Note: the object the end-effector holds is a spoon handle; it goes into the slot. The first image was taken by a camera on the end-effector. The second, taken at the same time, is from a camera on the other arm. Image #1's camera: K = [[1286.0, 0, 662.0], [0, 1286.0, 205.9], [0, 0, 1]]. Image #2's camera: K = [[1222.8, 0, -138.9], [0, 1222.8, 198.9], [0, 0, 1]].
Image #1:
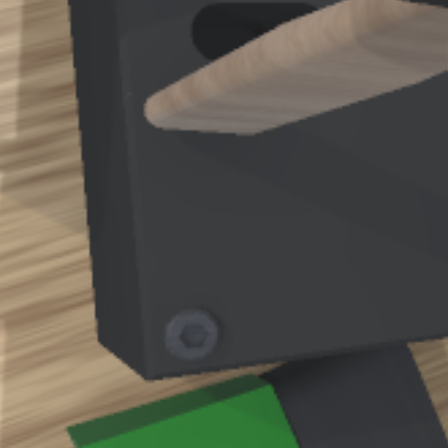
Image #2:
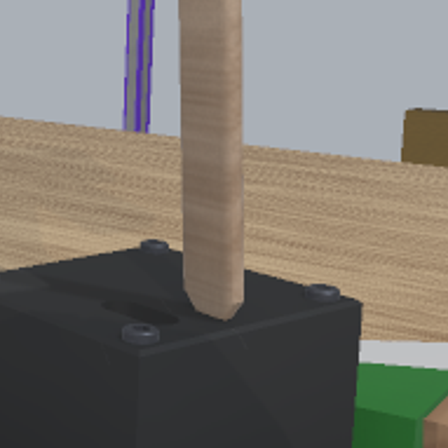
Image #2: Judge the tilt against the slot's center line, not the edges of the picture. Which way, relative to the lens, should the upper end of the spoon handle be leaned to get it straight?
Away from the lens

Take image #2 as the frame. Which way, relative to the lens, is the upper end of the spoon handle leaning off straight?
Toward the lens

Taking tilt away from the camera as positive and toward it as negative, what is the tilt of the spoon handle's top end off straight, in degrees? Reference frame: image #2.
-2°

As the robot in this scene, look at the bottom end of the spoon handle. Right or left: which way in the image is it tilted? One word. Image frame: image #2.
right

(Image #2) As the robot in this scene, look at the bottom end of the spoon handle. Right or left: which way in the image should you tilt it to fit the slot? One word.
left

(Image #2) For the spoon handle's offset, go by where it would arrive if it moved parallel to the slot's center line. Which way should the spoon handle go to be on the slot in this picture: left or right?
left

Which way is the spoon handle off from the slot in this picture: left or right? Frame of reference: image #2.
right
